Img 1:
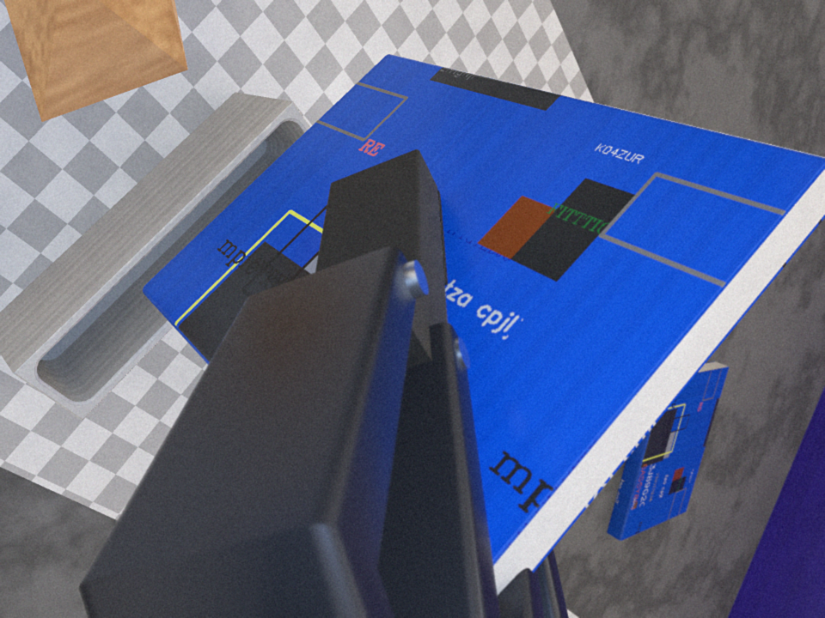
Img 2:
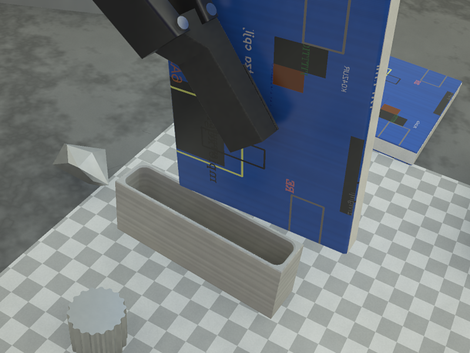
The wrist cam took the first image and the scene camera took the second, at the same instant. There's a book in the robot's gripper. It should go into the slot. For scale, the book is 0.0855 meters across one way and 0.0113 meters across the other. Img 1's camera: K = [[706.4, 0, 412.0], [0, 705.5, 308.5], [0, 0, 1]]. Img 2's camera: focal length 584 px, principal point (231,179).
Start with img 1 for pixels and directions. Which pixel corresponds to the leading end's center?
(283,181)
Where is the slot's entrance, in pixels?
(191,256)
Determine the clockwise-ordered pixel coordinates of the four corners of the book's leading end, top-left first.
(139,290), (389,51), (408,86), (171,317)
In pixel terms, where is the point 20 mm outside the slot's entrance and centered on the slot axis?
(226,276)
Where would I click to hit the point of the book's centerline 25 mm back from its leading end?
(336,211)
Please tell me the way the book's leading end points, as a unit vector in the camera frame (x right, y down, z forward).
[-0.60, -0.39, 0.70]
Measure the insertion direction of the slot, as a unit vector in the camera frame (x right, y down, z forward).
[-0.64, -0.29, 0.71]
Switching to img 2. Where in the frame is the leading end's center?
(262,210)
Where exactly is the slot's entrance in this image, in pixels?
(205,211)
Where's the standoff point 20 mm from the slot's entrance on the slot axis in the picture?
(208,179)
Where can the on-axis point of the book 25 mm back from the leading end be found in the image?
(264,167)
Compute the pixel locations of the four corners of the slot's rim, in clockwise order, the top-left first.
(121,180), (143,163), (297,244), (279,266)
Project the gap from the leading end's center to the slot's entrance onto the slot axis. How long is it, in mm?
14 mm
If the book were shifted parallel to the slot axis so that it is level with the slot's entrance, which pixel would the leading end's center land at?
(258,232)
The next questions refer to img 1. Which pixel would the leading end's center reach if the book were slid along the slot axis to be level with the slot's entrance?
(255,172)
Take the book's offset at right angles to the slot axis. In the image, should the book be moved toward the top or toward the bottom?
Bottom
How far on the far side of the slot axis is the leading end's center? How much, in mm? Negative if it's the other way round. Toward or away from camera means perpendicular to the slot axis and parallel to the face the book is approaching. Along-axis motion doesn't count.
7
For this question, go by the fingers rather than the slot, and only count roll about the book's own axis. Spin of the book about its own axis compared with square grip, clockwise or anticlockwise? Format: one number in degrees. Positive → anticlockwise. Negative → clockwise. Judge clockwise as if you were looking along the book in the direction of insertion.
5
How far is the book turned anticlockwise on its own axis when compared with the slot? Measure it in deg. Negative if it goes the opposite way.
1
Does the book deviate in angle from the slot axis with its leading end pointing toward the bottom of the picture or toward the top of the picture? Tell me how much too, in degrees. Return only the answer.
Up, 6 degrees
